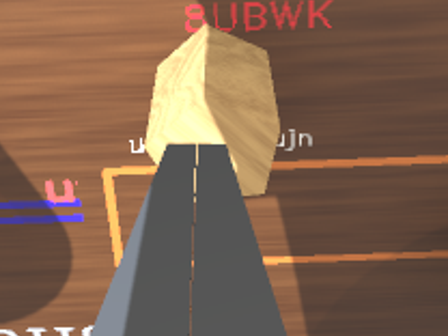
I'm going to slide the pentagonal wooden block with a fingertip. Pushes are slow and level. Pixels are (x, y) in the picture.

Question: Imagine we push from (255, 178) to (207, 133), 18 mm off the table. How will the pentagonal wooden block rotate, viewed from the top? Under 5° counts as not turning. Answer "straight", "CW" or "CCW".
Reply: CW
